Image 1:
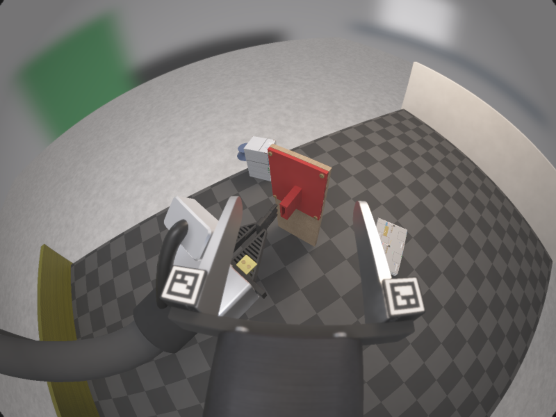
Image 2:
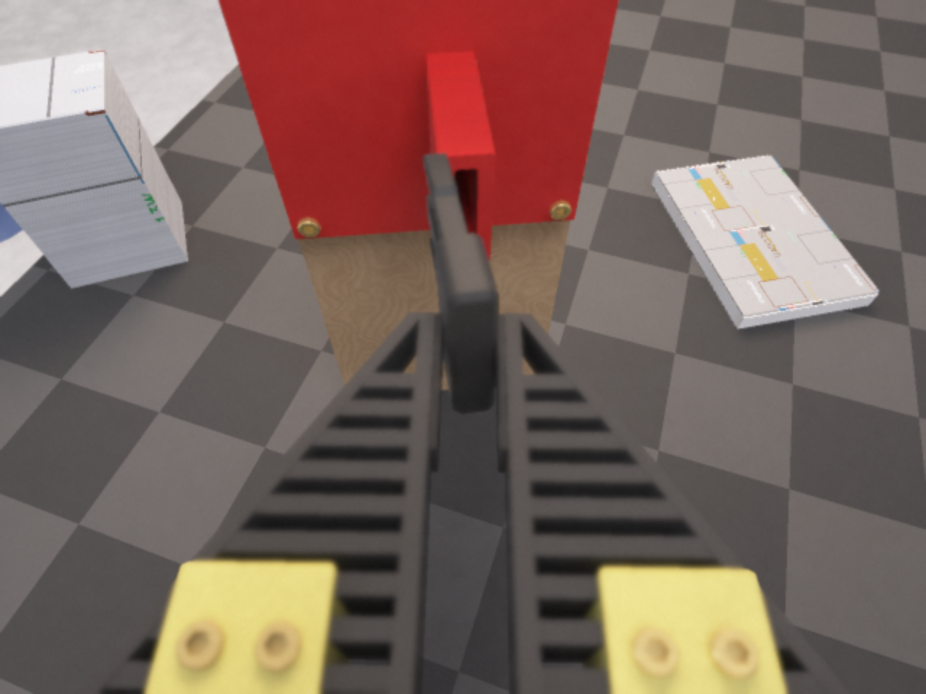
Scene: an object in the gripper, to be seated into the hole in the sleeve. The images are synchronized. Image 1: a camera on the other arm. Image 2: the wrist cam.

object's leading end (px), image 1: (276, 209)
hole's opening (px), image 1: (283, 212)
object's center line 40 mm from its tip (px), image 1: (259, 230)
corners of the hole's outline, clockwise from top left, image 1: (281, 206), (284, 207), (285, 217), (282, 216)
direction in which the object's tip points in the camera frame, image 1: [0.52, -0.65, 0.56]
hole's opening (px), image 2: (466, 214)
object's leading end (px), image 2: (437, 202)
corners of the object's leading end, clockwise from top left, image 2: (422, 154), (446, 152), (450, 244), (429, 247)
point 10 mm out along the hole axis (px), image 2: (471, 247)
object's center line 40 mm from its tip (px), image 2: (471, 351)
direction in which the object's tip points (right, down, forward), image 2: [-0.16, -0.74, 0.66]
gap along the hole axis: 7.0 mm
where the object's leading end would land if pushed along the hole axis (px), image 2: (435, 179)
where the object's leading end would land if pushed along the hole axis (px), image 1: (279, 205)
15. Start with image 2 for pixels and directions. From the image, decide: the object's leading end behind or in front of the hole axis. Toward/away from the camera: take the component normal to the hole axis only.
in front
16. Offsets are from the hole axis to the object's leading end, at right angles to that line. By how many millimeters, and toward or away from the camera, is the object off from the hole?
10.6 mm toward the camera.
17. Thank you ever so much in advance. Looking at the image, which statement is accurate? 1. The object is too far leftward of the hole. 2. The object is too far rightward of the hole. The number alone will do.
1
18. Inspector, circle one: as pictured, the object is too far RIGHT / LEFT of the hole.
Left
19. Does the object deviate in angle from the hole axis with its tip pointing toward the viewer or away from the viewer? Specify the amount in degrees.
away, 6 degrees
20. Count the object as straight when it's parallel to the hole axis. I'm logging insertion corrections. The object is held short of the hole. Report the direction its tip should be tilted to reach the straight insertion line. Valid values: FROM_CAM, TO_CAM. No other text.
TO_CAM
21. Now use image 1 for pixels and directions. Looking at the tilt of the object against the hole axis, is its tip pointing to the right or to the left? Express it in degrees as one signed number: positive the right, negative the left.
-1
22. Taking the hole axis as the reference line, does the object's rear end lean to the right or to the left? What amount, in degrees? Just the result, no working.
right, 1 degree
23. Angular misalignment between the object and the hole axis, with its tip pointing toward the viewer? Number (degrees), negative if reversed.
-8
